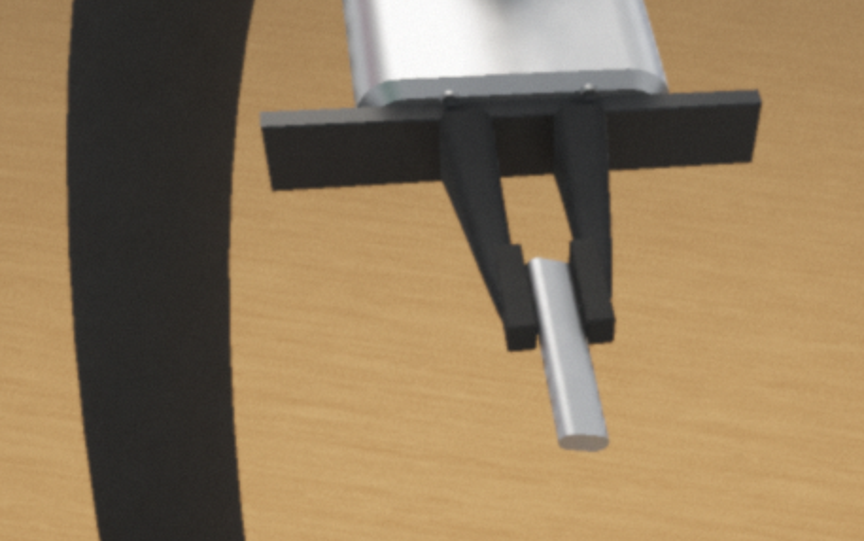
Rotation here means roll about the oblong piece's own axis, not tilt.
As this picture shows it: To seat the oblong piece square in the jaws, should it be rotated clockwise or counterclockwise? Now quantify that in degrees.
counterclockwise, 18.3 degrees
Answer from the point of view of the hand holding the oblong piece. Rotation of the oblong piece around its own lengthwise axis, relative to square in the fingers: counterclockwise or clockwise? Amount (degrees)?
counterclockwise, 18.3 degrees
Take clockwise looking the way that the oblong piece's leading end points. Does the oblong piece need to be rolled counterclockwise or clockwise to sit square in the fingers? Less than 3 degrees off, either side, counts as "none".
clockwise
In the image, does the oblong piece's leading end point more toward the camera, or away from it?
toward
